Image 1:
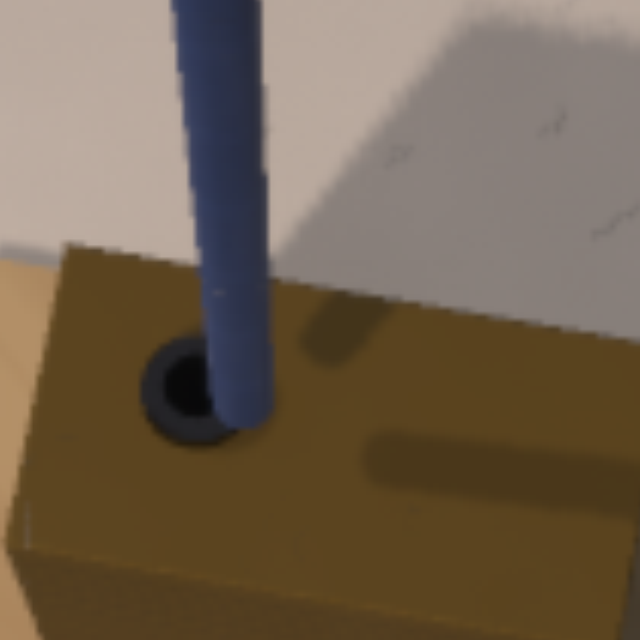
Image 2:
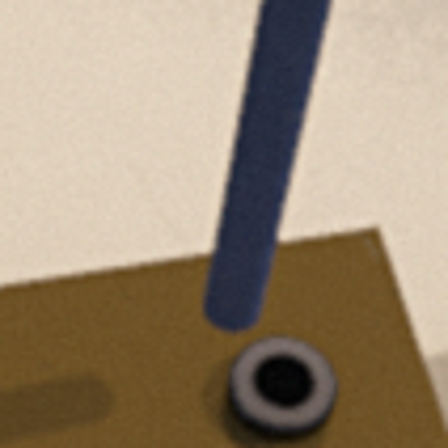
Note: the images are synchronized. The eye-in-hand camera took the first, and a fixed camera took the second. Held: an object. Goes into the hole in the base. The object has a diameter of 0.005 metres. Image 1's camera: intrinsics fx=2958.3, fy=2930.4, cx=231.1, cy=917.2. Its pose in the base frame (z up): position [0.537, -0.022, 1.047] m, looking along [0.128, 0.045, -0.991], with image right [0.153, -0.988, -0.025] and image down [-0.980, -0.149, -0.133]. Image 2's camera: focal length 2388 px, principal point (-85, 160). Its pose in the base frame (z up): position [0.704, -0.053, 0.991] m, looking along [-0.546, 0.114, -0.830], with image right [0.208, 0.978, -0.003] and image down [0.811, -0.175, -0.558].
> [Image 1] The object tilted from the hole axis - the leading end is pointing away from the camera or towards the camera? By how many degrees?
0.0 degrees
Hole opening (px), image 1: (196, 386)
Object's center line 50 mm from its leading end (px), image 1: (226, 160)
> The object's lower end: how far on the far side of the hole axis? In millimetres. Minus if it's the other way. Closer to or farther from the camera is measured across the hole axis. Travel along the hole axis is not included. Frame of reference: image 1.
-4
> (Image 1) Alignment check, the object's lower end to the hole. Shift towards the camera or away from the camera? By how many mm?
Away, 4 mm
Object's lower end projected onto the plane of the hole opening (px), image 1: (245, 432)
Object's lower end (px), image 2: (231, 307)
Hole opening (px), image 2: (283, 381)
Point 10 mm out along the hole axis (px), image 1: (191, 347)
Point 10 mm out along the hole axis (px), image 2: (298, 323)
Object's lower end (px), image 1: (243, 400)
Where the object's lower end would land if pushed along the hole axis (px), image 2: (220, 357)
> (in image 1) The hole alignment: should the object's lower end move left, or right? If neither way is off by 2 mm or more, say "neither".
Left
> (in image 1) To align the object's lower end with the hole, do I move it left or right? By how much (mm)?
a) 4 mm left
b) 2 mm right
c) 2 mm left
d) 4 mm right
a
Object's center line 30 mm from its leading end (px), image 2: (274, 101)
